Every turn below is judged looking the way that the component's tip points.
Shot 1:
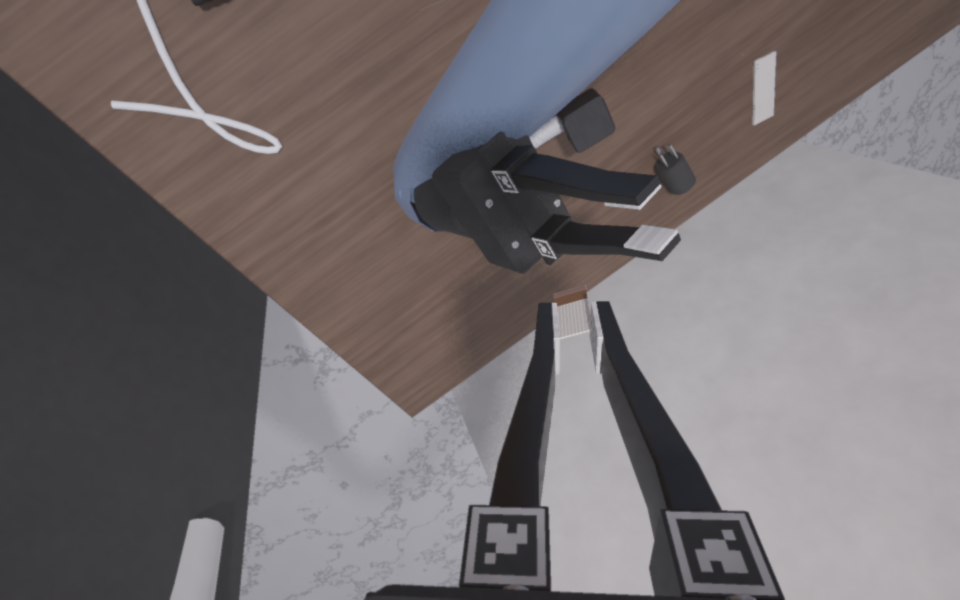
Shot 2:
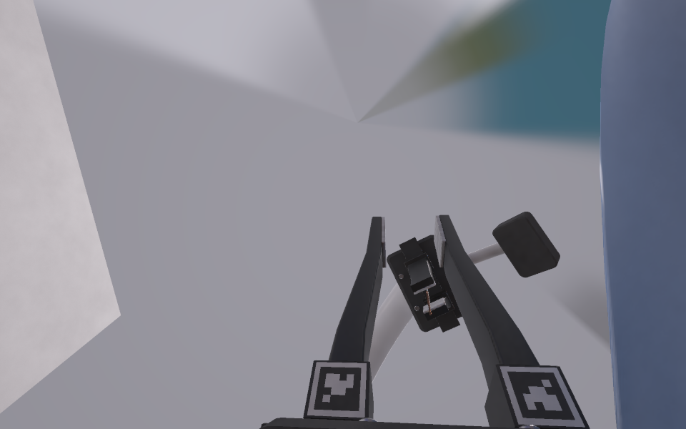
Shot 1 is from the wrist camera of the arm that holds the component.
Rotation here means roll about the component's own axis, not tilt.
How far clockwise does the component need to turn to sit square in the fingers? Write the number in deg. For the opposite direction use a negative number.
18

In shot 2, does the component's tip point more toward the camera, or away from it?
Toward

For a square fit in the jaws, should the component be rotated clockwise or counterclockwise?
Clockwise
